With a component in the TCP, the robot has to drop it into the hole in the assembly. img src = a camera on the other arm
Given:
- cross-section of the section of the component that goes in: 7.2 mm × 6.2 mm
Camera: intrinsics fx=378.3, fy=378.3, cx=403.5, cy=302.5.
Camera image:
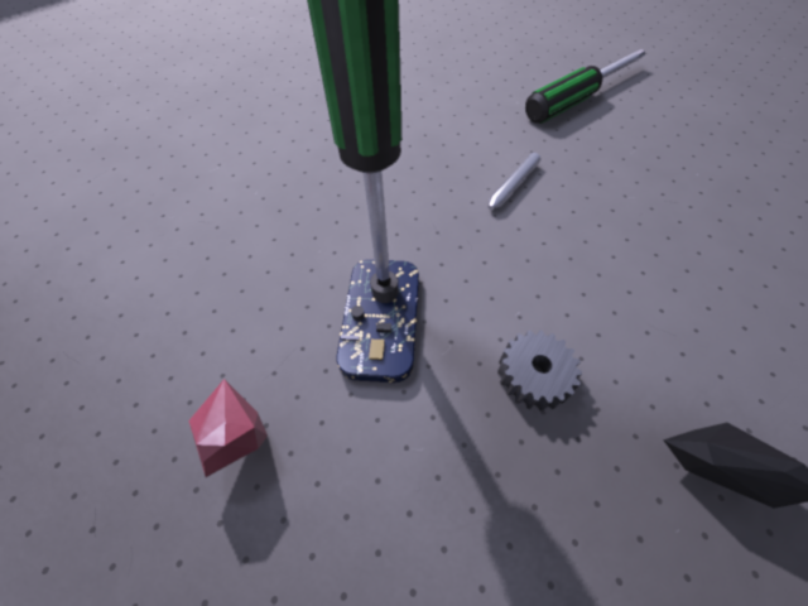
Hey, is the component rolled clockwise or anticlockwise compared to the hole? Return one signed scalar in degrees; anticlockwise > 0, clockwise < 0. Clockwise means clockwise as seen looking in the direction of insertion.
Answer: 0

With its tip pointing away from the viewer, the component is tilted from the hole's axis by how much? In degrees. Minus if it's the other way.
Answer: 0

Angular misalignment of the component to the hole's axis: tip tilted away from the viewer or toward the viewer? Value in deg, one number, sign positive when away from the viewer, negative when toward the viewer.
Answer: 0

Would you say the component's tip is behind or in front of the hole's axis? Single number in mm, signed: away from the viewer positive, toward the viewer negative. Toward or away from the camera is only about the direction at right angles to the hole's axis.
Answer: -0.1

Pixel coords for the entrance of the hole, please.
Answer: x=384, y=281

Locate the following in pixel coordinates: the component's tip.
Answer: x=383, y=275

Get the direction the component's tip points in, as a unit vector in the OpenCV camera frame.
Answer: [0.02, 0.54, 0.84]

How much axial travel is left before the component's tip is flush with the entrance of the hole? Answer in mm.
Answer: 4.9 mm

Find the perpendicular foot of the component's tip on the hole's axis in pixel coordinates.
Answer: x=383, y=275

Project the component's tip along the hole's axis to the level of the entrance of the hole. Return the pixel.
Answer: x=383, y=281
